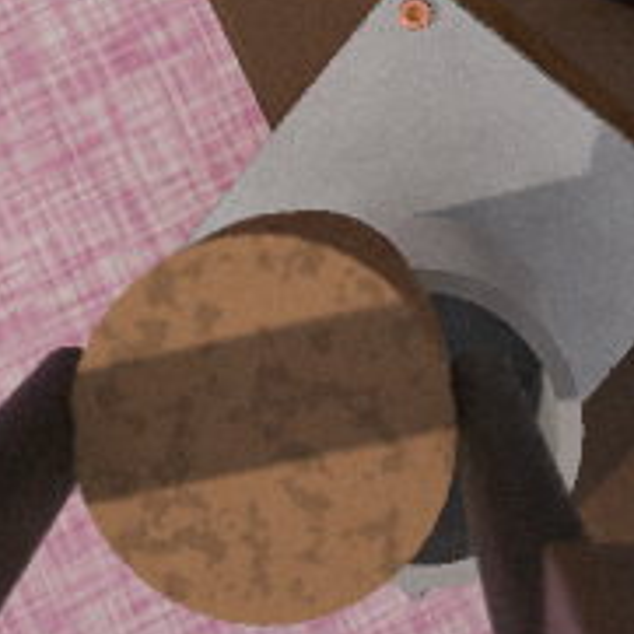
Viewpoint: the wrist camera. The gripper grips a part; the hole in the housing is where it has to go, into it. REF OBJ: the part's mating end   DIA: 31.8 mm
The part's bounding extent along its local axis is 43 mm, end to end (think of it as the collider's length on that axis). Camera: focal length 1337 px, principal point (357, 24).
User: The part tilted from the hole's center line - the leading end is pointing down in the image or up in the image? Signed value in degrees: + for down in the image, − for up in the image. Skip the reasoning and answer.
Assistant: 0.0
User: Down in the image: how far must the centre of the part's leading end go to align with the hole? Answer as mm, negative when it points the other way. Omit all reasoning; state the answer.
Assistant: 13.0
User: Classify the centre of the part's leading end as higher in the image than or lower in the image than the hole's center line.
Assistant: Higher
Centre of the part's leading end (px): (313, 322)
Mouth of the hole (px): (421, 428)
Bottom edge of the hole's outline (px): (421, 565)
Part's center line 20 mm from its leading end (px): (292, 364)
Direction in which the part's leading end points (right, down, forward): [0.07, 0.00, 1.00]
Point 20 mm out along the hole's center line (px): (416, 485)
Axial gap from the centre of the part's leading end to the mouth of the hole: 2.3 mm
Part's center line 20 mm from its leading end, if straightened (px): (293, 364)
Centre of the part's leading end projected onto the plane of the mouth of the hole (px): (315, 317)
